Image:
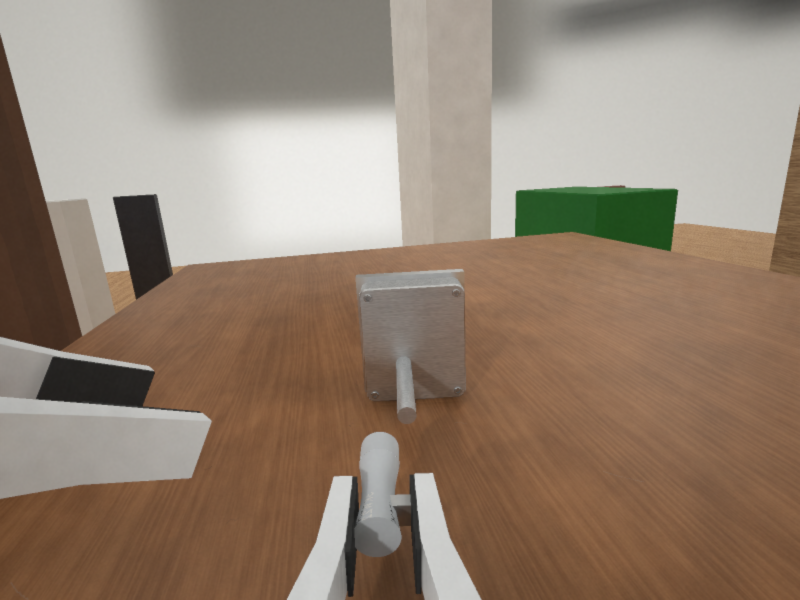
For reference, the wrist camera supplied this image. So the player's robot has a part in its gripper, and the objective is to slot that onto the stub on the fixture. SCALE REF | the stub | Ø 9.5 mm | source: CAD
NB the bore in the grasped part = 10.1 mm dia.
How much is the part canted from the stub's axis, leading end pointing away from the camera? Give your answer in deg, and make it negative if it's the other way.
0
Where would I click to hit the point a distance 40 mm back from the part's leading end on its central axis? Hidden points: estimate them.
[377, 517]
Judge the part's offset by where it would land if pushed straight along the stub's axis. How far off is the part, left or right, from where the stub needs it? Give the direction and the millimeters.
12.7 mm left
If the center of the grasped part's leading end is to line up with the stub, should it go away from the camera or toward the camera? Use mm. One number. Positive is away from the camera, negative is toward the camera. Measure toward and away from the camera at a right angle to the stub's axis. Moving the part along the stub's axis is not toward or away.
-1.1
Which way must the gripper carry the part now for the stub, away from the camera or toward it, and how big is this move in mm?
Toward the camera, 1.1 mm.
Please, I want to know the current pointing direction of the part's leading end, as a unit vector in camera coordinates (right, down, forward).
[-0.02, -0.27, 0.96]
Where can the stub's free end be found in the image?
[406, 415]
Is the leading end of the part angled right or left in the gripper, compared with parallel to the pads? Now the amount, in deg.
Right, 1 degree
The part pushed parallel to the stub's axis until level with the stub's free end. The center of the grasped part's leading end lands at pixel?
[381, 417]
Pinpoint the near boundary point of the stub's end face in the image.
[406, 407]
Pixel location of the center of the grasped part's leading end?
[380, 447]
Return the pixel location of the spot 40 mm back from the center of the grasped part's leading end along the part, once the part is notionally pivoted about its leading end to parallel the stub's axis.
[377, 517]
